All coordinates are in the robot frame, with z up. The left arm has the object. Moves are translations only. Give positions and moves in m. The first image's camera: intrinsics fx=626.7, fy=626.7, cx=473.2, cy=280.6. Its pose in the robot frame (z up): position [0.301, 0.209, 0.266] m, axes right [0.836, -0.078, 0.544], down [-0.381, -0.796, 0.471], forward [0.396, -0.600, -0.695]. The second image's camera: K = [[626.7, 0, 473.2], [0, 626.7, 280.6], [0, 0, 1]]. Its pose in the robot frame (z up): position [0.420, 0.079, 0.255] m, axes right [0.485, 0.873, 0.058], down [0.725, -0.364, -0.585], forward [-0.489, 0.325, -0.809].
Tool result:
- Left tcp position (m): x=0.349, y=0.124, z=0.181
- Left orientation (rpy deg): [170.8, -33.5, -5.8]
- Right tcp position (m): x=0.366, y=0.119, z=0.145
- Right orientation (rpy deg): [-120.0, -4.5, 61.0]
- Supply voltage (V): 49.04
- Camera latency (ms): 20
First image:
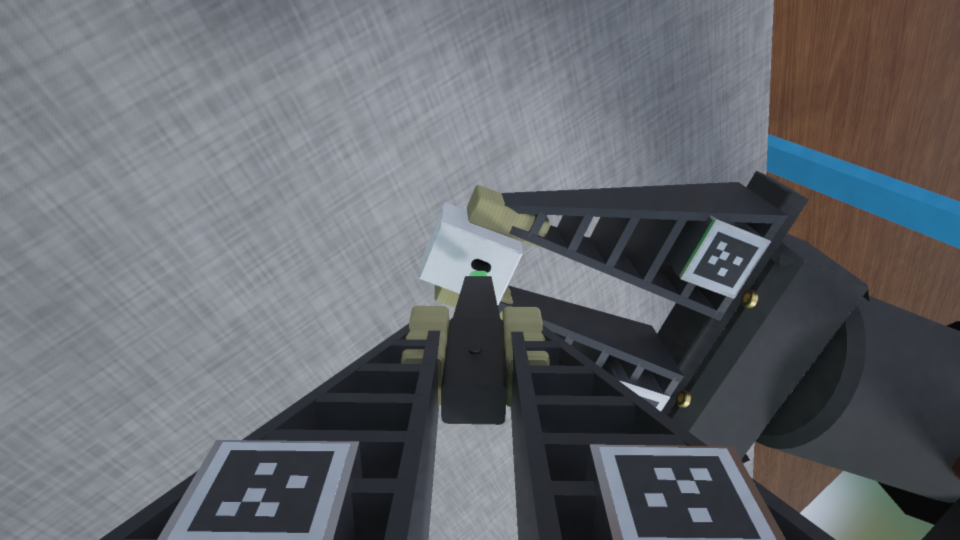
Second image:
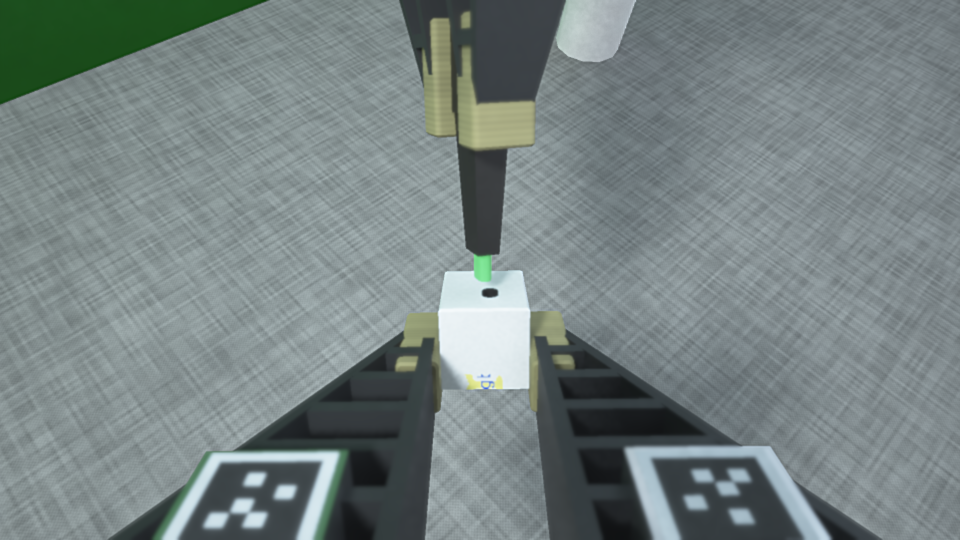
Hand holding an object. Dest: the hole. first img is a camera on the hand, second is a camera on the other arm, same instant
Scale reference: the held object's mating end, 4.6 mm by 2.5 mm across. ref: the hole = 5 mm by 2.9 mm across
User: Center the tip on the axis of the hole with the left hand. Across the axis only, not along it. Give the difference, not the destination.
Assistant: x=0.001, y=0.001, z=0.000
